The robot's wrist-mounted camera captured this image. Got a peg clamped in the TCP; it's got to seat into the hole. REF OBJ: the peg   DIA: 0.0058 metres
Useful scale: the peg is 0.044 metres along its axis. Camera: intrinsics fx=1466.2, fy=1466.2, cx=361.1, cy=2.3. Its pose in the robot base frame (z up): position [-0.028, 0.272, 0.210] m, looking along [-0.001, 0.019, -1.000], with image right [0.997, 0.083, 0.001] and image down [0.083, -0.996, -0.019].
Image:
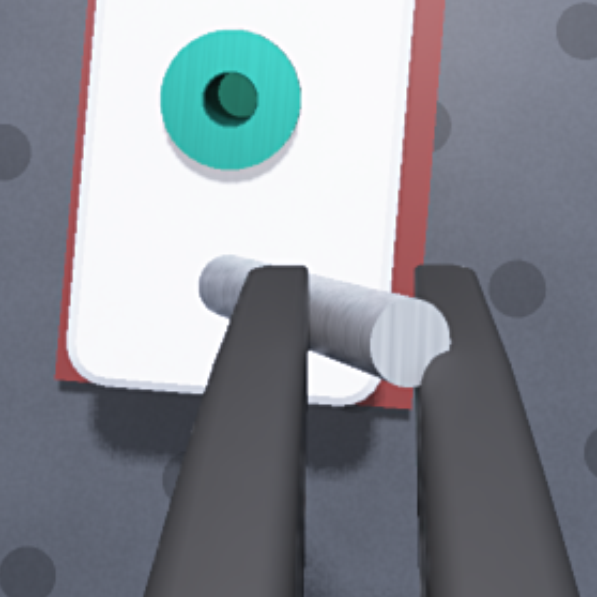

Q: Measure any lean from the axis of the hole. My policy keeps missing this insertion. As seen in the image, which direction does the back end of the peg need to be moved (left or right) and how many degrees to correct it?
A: Left, 21 degrees
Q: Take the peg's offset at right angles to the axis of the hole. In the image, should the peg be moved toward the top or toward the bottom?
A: Top
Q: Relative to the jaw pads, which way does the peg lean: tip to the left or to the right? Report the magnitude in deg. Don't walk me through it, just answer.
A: 21° left
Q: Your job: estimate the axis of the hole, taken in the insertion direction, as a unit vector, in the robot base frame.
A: [0.00, 0.00, -1.00]
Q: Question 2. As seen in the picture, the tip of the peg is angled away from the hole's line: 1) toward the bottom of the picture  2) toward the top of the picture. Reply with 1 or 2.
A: 1
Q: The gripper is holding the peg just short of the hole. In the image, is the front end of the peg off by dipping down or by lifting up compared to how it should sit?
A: down
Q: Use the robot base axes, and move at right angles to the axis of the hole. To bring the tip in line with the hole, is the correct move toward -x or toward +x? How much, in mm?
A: 5 mm -x
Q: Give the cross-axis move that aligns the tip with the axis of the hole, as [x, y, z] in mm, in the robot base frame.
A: [-4.7, 15.4, 0.0]
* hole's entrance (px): [230, 99]
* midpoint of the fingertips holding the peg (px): [361, 277]
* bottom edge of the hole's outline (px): [229, 125]
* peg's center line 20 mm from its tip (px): [295, 306]
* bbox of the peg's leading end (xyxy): [197, 254, 256, 316]
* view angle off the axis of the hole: 6°
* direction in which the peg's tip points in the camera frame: [-0.37, 0.09, 0.93]
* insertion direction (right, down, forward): [0.00, 0.02, 1.00]
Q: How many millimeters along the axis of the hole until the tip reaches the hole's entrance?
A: Unclear from nearly end-on: roughly 28 to 47 mm. A look from the side would settle it.
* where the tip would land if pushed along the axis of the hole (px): [257, 227]
